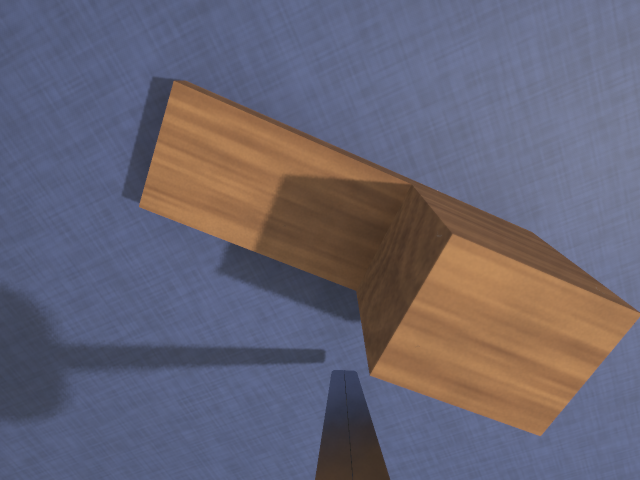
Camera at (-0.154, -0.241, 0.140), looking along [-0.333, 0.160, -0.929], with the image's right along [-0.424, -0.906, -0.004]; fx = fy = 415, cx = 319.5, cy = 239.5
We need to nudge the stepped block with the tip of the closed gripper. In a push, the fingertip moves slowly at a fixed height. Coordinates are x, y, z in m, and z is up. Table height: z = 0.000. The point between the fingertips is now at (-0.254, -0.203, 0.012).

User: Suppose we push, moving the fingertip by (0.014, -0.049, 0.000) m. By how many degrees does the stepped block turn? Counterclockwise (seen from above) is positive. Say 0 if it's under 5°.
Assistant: 17

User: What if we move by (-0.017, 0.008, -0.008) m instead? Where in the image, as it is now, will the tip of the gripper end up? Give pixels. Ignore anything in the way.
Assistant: (341, 400)

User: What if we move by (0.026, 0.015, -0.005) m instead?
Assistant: (278, 330)
